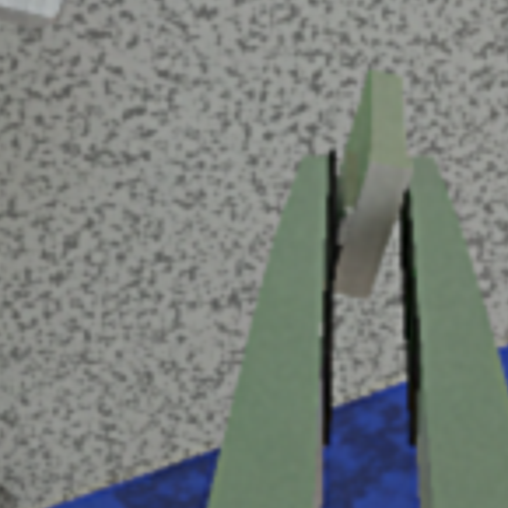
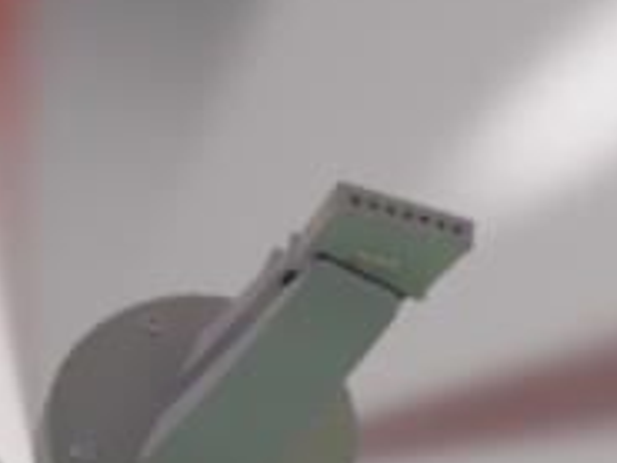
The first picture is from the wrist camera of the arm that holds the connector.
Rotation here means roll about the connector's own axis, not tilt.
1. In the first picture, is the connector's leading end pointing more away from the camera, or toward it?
Away
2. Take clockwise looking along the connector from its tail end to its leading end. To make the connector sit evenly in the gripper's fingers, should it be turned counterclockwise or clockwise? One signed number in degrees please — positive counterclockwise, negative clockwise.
14
